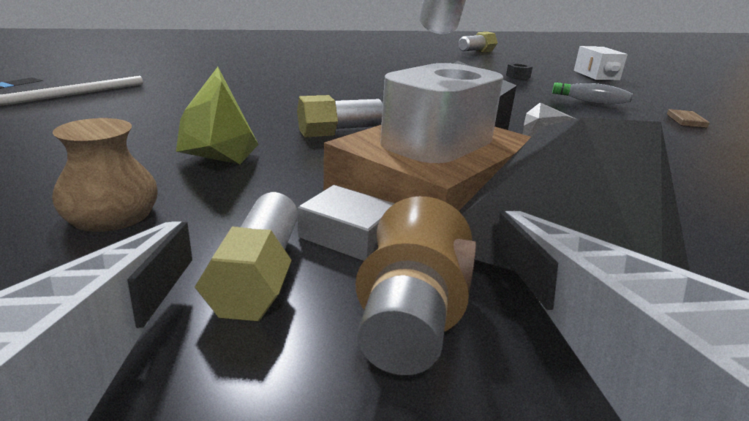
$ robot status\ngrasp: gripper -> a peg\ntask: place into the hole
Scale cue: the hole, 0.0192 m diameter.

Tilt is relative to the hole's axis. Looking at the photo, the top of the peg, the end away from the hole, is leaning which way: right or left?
right
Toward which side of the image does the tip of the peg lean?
Left
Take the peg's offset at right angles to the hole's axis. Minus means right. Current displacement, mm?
10.4 mm
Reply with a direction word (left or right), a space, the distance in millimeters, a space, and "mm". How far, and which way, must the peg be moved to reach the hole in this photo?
right 10.4 mm
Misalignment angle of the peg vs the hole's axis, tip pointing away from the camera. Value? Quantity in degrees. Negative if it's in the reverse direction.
19
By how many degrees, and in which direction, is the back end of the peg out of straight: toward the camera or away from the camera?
19°, toward the camera
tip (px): (437, 25)
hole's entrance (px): (457, 74)
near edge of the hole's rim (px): (457, 79)
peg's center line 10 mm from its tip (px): (443, 1)
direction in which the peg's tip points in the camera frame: [-0.16, 0.66, 0.74]
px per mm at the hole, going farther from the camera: 0.5
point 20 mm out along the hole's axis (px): (464, 22)
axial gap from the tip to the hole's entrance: 17.5 mm
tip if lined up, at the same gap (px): (463, 28)
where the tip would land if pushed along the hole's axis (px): (432, 70)
